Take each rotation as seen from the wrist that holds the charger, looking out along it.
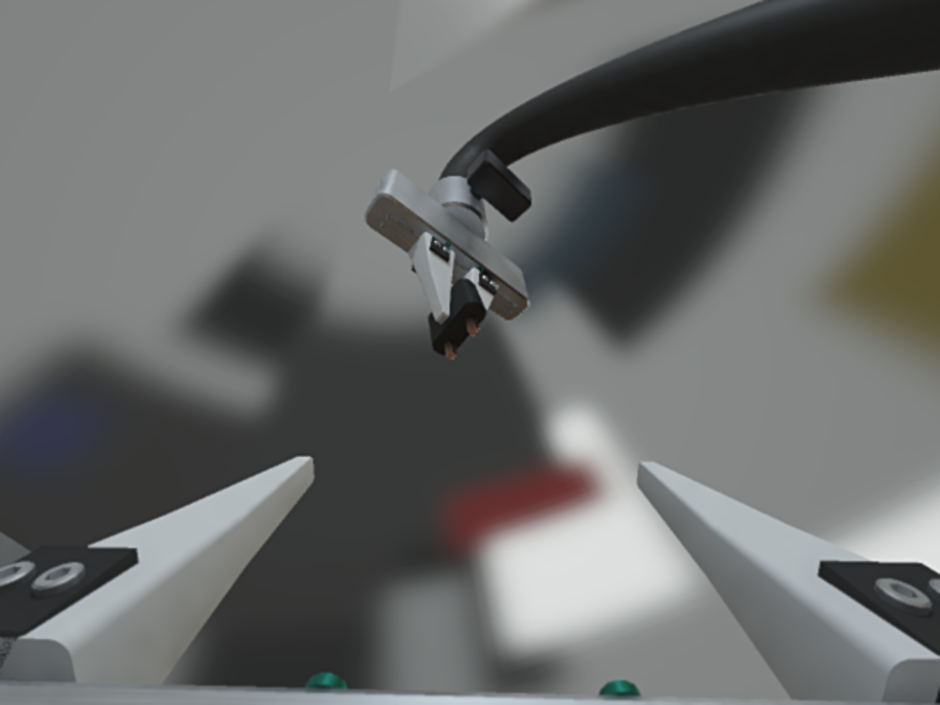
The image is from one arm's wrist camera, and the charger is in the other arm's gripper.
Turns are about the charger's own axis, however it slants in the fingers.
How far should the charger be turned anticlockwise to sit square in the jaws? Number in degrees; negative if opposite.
0
